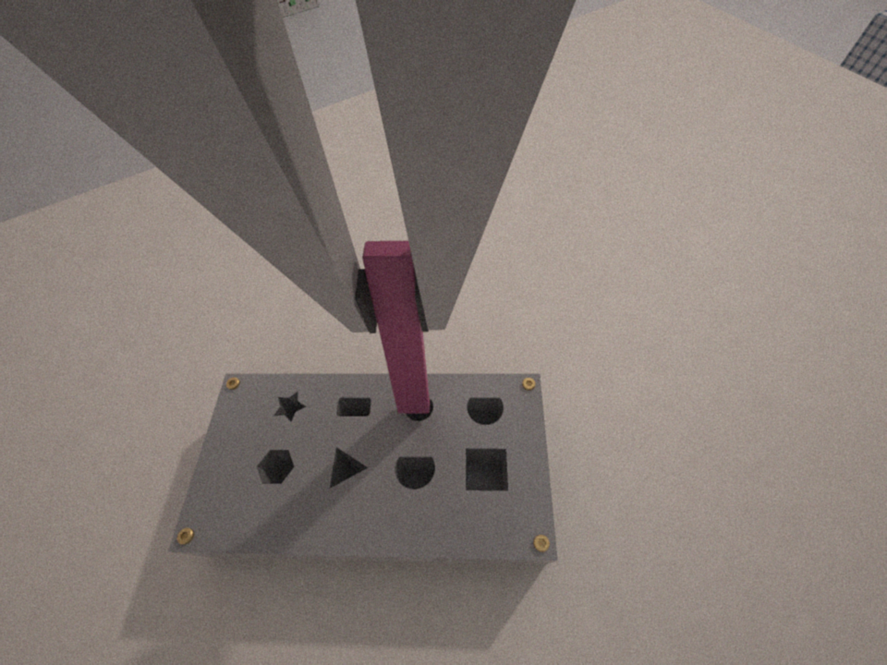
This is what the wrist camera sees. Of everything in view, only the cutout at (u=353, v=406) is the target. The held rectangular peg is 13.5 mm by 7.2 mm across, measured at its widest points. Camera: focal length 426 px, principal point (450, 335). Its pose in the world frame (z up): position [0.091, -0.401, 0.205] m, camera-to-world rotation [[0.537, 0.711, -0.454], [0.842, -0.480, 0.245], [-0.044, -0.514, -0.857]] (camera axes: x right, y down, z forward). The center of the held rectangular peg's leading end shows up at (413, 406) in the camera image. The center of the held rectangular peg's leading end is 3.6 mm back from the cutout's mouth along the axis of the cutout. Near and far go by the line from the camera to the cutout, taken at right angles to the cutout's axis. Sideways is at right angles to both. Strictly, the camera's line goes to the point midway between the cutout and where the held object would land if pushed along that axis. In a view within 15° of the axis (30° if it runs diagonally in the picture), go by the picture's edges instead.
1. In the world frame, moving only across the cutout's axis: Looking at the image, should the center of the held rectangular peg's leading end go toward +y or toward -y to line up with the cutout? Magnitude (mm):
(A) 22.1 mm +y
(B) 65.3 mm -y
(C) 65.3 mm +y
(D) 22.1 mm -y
D
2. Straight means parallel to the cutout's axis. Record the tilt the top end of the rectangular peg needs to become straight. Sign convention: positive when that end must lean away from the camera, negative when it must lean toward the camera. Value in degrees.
-5°
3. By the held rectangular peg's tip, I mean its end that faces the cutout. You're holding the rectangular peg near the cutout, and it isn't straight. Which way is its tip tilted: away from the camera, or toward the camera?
toward
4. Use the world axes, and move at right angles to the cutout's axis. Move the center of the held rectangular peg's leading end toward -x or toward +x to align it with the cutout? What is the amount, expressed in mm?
16.1 mm -x
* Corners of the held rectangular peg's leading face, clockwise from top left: (400, 400), (428, 400), (427, 412), (399, 412)
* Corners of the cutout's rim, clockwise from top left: (338, 397), (371, 397), (369, 416), (335, 416)
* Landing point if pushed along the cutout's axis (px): (414, 409)
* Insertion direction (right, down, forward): [0.04, 0.51, 0.86]
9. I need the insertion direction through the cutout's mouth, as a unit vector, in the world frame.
[0.00, 0.00, -1.00]
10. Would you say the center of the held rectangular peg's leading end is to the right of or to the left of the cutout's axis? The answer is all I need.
Right
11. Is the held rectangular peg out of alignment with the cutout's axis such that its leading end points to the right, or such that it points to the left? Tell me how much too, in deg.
5° left
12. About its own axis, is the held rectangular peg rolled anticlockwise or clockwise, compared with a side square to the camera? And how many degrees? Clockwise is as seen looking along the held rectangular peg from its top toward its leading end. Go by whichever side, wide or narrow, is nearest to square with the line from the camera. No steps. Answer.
11° clockwise
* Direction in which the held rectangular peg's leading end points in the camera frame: [0.01, 0.61, 0.79]
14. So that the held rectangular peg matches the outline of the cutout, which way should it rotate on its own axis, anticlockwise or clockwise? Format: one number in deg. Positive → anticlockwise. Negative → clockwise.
-2
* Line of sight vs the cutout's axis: 26°
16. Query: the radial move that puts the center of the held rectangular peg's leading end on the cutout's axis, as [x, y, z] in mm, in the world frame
[-16.1, -22.1, 0.0]
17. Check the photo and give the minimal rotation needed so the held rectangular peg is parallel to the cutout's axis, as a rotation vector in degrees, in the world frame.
[5, 4, 0]
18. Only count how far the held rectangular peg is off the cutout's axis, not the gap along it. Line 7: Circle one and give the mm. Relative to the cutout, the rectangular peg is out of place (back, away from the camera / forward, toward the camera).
Forward, toward the camera, 14.4 mm
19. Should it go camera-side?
No.
